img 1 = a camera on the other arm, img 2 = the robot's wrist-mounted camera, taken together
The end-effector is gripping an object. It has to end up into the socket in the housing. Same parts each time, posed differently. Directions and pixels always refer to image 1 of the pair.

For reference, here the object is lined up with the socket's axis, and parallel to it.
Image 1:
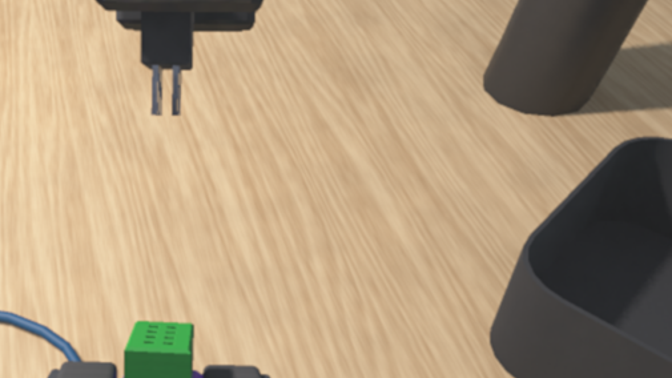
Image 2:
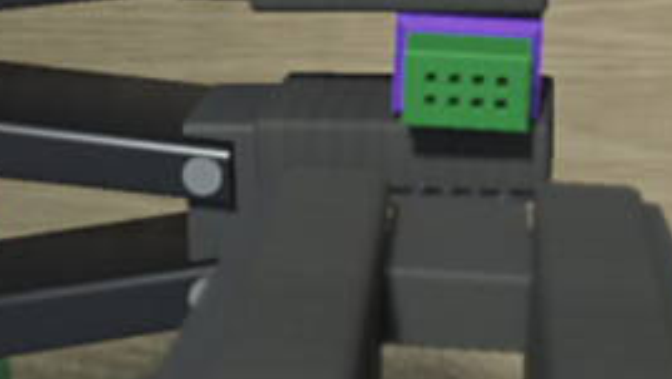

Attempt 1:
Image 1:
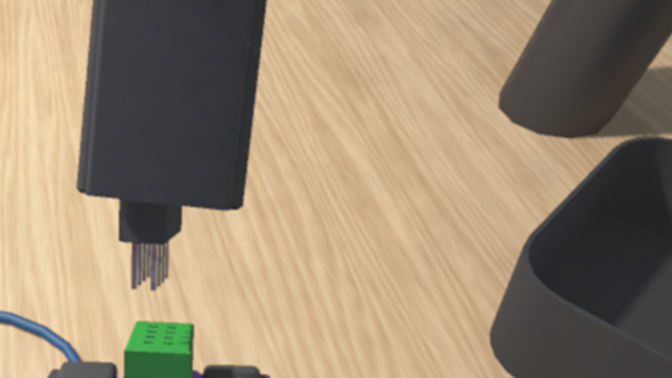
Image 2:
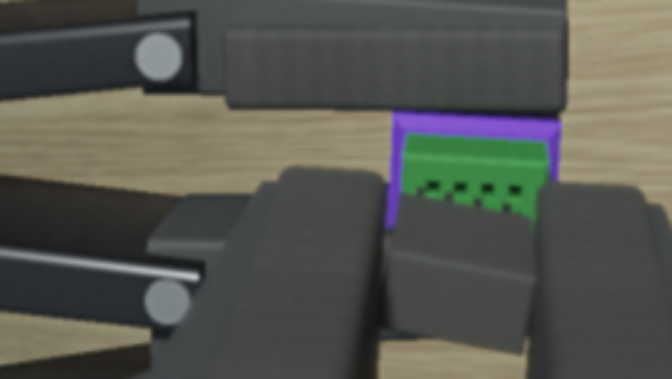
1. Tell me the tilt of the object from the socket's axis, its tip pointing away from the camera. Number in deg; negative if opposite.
0

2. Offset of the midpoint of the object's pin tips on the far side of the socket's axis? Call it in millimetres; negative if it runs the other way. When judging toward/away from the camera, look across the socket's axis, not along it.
-1

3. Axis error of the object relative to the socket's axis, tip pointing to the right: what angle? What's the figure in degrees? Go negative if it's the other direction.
0
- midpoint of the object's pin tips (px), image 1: (150, 283)
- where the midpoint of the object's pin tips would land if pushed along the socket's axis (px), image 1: (149, 336)
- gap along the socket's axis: 7 mm
